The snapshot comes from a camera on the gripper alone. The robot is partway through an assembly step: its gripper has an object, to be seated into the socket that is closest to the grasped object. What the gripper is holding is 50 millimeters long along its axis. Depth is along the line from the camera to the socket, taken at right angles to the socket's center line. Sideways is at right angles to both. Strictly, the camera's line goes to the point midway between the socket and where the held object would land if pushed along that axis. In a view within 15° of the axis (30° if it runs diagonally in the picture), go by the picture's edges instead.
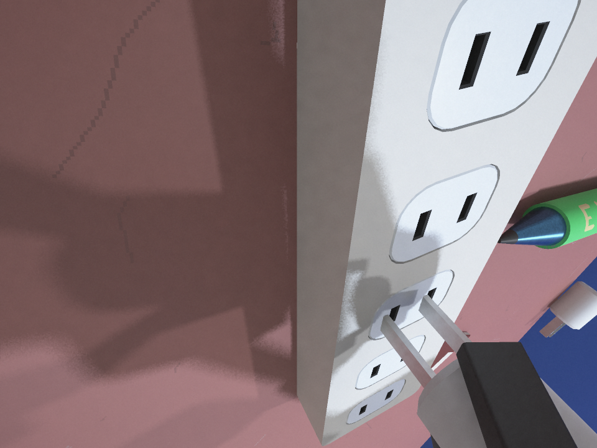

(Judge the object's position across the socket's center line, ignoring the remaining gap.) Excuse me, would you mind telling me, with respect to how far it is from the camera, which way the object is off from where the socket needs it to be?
Too near the camera

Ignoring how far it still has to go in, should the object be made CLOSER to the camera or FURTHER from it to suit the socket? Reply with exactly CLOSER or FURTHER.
FURTHER

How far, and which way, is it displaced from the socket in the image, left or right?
2.7 mm left
